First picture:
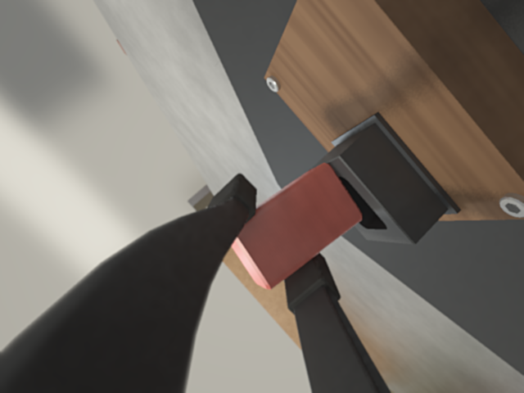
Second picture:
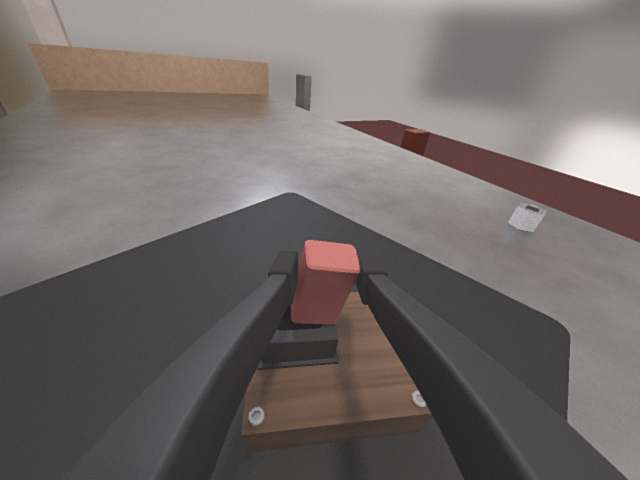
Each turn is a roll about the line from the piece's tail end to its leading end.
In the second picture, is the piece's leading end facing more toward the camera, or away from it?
Away
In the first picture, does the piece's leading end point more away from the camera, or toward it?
Away
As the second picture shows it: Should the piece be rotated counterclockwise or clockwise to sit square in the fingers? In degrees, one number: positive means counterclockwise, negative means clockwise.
-6
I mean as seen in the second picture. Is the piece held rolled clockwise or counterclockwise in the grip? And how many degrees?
Counterclockwise, 6°
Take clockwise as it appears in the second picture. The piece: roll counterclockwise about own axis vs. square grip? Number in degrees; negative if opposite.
+6
